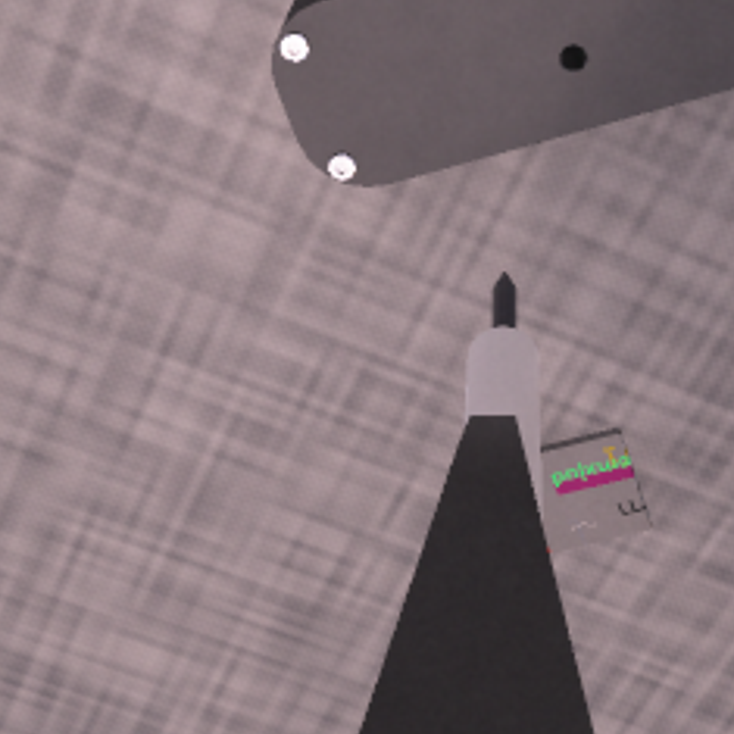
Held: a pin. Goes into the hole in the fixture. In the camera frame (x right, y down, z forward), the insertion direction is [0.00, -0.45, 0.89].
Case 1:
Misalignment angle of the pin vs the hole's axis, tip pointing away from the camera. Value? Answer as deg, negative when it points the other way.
0

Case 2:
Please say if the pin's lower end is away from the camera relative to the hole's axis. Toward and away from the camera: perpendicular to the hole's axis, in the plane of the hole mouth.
yes

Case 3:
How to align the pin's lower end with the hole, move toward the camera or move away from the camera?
toward
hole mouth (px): [573, 58]
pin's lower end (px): [504, 272]
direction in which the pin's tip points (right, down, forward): [0.00, -0.45, 0.89]
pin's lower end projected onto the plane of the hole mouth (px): [505, 253]
